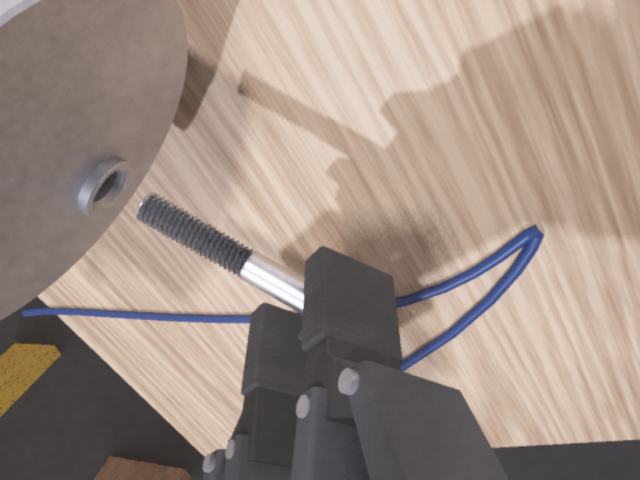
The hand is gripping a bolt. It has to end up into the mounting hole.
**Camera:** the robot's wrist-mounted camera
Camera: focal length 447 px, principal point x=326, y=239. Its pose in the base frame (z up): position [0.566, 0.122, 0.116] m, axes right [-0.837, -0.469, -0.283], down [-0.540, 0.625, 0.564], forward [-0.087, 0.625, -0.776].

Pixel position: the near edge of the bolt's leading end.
x=140, y=202
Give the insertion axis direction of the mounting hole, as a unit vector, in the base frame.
[1.00, 0.00, 0.00]
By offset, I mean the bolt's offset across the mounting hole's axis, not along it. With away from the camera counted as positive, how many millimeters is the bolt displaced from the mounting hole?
2 mm
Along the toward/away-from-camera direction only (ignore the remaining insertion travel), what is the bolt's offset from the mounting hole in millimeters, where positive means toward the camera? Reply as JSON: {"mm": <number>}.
{"mm": -2}
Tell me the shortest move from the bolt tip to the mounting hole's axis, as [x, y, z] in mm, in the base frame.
[0.0, -0.2, 2.1]
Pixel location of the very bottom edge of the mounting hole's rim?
x=99, y=205
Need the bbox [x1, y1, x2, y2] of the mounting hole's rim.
[97, 173, 123, 205]
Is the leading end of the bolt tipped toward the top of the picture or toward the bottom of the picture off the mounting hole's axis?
Down
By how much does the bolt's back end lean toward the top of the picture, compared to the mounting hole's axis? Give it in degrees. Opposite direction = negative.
2
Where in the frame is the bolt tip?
x=145, y=205
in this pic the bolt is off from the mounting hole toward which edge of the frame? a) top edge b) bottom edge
a
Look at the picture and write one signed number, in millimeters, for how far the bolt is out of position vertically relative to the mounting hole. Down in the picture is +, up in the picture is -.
-1 mm
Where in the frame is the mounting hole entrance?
x=110, y=189
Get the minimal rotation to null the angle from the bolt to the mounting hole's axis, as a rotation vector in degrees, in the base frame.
[0, -1, -5]
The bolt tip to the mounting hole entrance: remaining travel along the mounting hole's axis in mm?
10 mm
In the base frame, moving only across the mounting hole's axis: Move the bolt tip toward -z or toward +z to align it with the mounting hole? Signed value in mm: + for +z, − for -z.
2
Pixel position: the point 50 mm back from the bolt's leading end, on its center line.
x=291, y=289
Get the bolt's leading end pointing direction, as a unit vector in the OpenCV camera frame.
[-0.87, -0.50, -0.02]
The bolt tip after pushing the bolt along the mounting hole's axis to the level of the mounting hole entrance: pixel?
x=115, y=186
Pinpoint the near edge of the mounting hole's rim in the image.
x=104, y=185
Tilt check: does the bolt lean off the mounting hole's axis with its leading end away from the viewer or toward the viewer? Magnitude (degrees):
Away, 4 deg
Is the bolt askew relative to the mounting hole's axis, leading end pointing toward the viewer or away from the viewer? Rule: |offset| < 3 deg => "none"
Away
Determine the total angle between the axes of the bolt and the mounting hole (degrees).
5 deg
